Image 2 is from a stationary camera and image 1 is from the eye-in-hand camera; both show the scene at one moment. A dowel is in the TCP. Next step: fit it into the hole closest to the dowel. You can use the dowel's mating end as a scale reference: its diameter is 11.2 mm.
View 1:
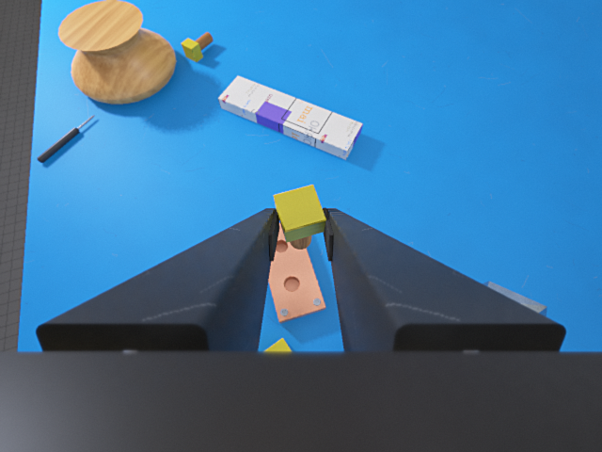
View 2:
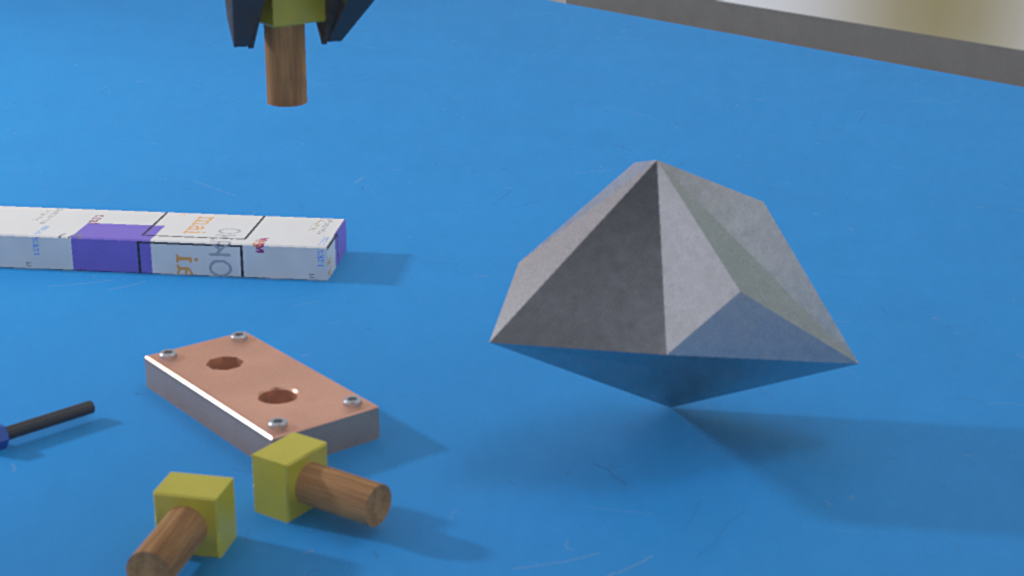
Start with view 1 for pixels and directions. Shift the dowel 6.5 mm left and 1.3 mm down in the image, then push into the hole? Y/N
Yes. It's already straight, so go ahead.
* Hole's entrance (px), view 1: [292, 283]
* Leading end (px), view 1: [300, 238]
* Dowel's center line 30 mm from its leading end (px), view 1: [299, 212]
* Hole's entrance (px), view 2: [277, 395]
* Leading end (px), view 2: [287, 102]
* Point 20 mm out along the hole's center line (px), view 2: [275, 332]
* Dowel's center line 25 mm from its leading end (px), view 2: [283, 12]
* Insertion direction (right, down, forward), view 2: [-0.01, 0.94, 0.33]
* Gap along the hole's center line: 87.2 mm
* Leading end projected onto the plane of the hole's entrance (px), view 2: [298, 390]
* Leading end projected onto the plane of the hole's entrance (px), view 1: [300, 281]
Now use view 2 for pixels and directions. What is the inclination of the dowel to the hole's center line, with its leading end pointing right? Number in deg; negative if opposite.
0
